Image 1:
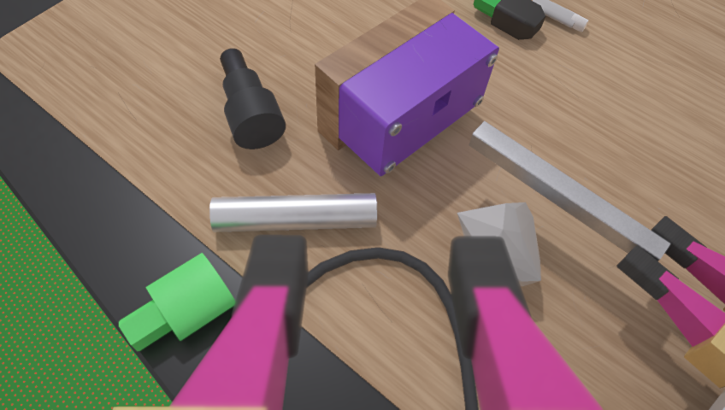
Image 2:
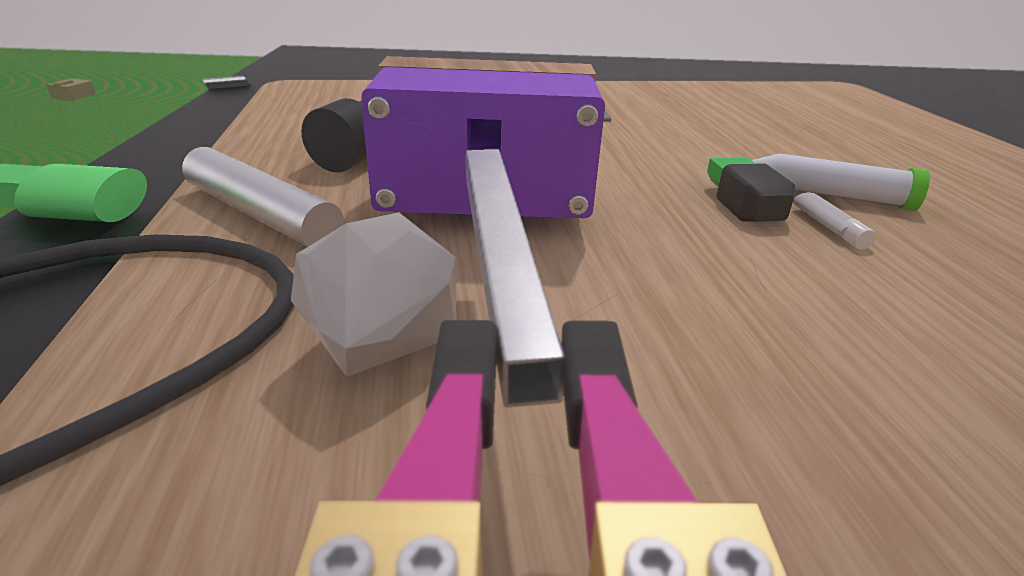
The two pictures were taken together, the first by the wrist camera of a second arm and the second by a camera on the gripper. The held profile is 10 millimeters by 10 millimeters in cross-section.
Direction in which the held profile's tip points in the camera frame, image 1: [-0.76, -0.58, 0.29]
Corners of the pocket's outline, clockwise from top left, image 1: (435, 101), (451, 89), (447, 104), (432, 116)
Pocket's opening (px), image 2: (484, 136)
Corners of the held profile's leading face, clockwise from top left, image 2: (465, 150), (500, 149), (500, 181), (466, 183)
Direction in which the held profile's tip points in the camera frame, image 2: [-0.13, -0.54, 0.83]
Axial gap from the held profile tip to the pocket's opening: 22.3 mm
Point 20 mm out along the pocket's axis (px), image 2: (481, 157)
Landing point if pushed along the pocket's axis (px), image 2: (486, 141)

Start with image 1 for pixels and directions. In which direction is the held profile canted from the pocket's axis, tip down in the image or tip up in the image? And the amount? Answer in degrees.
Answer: Down, 6°
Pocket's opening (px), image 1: (441, 103)
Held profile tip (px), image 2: (483, 166)
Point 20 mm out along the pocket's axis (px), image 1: (472, 128)
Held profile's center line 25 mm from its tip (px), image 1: (521, 163)

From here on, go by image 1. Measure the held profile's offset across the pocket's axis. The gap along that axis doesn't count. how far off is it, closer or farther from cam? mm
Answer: farther, 1.9 mm

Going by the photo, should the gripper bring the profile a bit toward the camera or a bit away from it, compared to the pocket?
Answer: A bit toward the camera, 1.9 mm.
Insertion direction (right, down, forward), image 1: [-0.67, -0.65, 0.35]

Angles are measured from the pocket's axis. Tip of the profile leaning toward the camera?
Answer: Yes

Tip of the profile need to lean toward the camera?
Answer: No

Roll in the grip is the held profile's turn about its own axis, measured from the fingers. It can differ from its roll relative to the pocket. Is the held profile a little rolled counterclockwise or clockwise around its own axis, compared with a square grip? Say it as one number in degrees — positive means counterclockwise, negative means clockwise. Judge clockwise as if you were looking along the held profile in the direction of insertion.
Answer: 0
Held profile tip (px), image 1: (476, 133)
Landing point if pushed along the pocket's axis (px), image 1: (442, 104)

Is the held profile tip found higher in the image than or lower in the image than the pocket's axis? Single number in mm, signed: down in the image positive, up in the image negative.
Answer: 0.5
